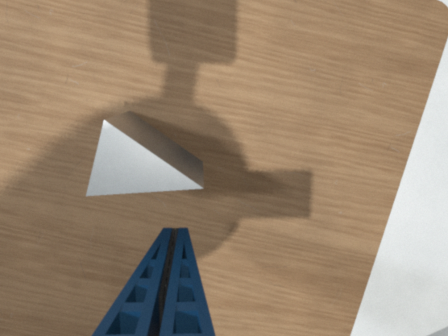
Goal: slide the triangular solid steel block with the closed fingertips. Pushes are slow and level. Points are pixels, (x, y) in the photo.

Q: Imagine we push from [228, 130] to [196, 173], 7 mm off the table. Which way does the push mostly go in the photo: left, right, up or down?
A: down

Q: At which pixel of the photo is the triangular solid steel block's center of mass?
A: [141, 156]

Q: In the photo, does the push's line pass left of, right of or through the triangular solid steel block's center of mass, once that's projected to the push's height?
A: Right of it

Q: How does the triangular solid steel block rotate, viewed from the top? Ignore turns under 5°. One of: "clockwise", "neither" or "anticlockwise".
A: clockwise
